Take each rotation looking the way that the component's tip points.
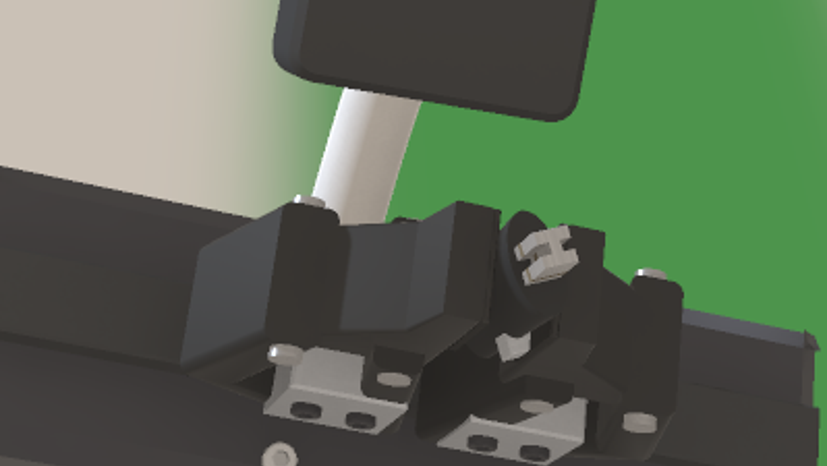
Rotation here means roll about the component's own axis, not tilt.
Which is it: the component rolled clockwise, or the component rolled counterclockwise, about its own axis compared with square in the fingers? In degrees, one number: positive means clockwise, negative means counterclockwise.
25

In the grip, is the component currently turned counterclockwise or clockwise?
clockwise
